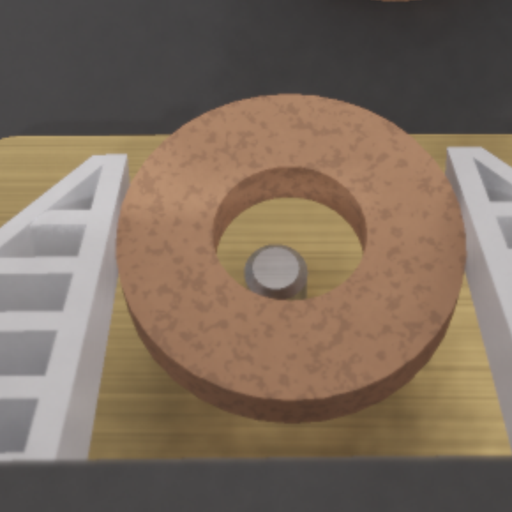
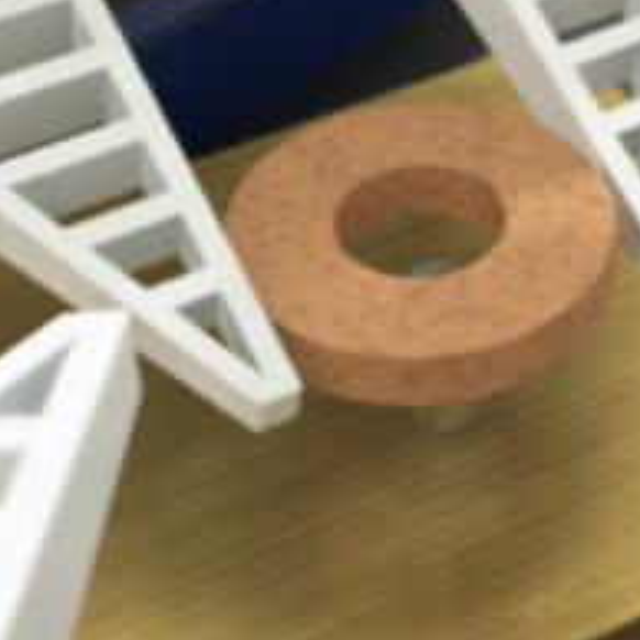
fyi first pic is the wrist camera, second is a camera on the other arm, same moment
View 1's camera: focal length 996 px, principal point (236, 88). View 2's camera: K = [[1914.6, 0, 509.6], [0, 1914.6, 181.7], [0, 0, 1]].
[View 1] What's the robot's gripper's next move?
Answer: It's lined up and straight, so guide it straight on.
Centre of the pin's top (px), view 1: (275, 267)
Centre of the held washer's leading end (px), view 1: (289, 260)
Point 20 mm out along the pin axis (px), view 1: (274, 168)
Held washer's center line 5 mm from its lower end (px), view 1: (289, 237)
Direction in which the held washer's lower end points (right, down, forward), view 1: [0.04, 0.63, 0.78]
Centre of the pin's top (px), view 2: (437, 278)
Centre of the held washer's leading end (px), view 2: (422, 269)
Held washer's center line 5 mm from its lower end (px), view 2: (420, 230)
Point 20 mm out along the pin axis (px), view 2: (428, 117)
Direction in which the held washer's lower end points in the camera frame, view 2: [0.02, 0.77, 0.63]
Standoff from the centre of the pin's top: 1.9 mm
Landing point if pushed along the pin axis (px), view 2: (423, 283)
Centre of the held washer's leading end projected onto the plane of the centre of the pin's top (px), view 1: (289, 268)
